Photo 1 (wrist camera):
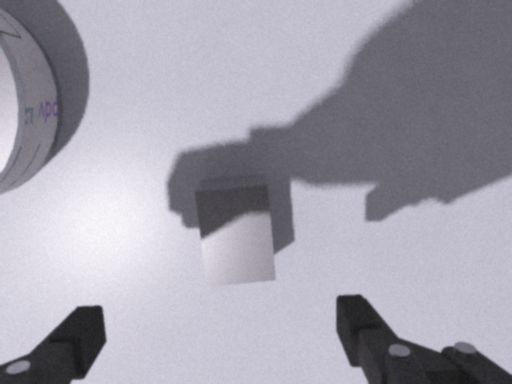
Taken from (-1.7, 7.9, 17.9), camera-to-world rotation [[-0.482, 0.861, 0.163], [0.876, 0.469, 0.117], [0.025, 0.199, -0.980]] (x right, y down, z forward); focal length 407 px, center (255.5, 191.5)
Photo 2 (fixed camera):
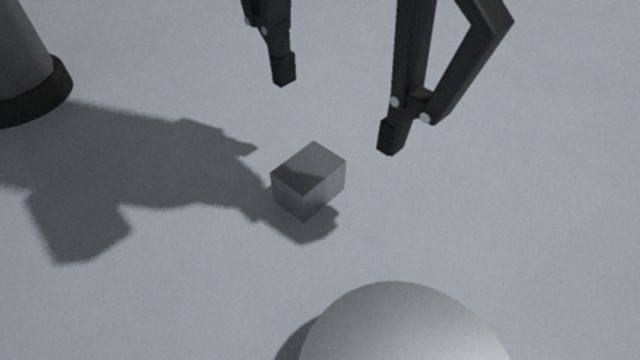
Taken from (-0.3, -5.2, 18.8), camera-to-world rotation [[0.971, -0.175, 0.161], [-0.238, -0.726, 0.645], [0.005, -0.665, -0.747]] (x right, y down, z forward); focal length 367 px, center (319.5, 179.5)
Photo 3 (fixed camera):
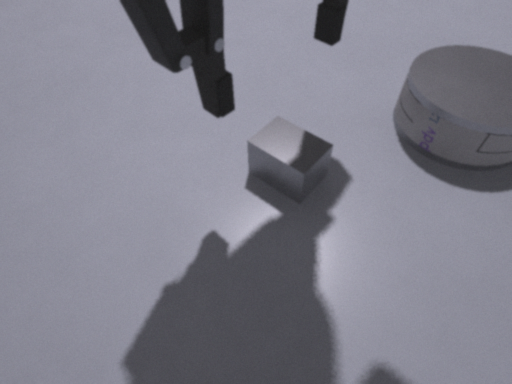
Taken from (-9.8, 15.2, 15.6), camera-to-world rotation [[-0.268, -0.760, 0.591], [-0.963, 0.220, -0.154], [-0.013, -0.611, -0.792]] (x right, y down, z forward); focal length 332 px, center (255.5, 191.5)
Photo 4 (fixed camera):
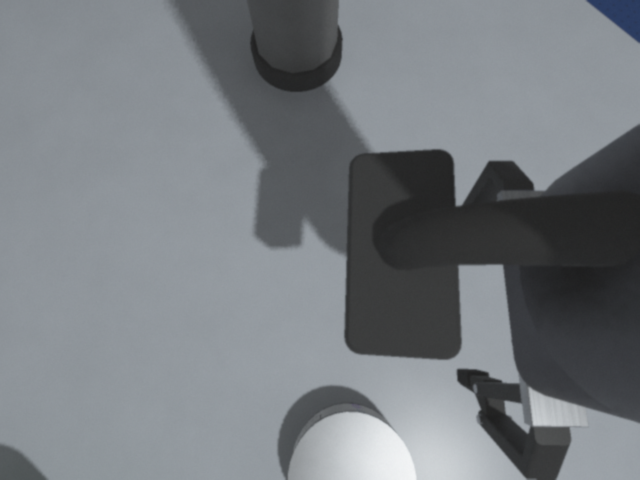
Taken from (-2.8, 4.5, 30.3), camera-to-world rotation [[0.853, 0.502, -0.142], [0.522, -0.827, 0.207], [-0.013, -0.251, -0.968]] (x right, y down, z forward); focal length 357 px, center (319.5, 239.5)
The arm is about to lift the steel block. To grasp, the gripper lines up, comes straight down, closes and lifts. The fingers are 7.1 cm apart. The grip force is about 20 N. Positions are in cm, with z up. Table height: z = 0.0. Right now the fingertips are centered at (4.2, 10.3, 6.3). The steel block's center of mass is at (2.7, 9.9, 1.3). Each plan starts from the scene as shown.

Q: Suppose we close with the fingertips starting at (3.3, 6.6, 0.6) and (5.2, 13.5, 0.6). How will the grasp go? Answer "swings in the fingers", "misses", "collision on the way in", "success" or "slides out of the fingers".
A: slides out of the fingers

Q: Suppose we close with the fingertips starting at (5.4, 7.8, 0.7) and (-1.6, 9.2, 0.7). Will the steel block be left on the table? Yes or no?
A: Yes

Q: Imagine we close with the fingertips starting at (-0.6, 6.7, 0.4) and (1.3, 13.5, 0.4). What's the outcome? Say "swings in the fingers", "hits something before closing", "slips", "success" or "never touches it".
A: slips

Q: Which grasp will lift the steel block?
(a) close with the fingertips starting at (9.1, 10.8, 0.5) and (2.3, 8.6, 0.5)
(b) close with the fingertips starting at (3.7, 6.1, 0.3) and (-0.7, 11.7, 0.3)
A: (b)

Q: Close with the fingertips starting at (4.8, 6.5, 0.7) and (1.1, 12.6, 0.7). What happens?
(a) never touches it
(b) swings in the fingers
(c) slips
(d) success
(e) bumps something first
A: d

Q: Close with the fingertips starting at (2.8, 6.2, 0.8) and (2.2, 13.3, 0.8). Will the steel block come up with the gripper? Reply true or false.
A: true

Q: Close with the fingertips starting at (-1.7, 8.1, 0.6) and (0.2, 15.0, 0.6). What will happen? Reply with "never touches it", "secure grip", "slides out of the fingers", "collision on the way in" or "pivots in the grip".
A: never touches it

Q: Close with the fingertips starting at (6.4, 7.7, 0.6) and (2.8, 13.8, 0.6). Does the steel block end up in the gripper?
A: Yes

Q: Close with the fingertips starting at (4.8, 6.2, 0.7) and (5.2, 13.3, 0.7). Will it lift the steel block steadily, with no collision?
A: No.

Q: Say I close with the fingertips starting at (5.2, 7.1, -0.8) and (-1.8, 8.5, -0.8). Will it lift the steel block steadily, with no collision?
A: No.
